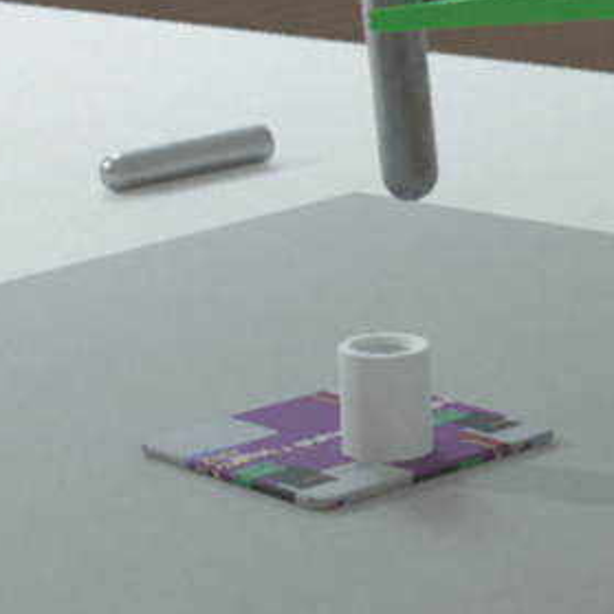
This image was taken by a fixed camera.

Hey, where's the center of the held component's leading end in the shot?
[412, 200]
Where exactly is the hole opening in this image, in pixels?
[384, 344]
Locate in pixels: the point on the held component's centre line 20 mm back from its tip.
[404, 114]
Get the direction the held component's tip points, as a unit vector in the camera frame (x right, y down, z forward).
[0.10, 0.95, 0.28]
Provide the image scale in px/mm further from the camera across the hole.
1.1
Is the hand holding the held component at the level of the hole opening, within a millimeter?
no
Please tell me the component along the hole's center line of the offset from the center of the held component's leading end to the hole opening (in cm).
3.4
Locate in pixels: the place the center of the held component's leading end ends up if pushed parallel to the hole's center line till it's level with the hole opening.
[416, 342]
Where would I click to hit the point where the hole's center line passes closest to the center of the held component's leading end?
[380, 202]
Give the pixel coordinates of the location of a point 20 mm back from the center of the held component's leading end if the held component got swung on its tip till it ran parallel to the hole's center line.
[410, 114]
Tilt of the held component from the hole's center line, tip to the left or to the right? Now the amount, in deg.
4° right
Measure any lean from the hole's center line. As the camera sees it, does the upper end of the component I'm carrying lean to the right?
No
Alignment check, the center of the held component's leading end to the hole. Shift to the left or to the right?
left
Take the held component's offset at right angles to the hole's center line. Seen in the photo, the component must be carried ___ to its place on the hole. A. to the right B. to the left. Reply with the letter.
B
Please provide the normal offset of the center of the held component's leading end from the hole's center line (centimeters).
0.7
